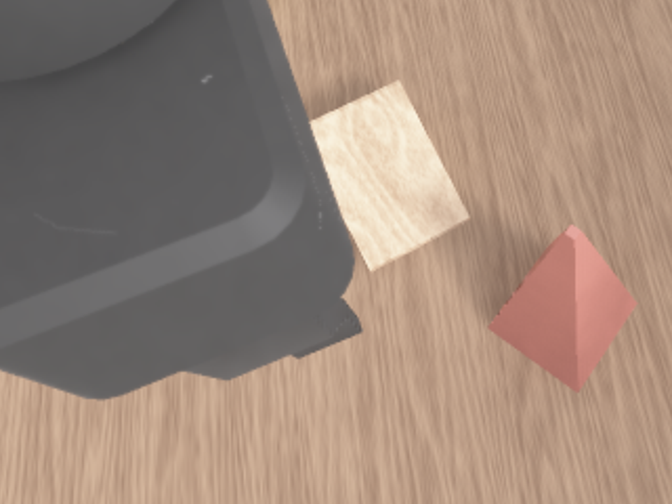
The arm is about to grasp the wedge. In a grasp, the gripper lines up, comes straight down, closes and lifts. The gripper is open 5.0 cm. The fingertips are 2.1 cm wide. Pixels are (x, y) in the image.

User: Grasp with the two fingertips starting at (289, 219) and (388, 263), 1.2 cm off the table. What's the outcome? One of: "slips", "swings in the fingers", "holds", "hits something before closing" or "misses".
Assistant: slips
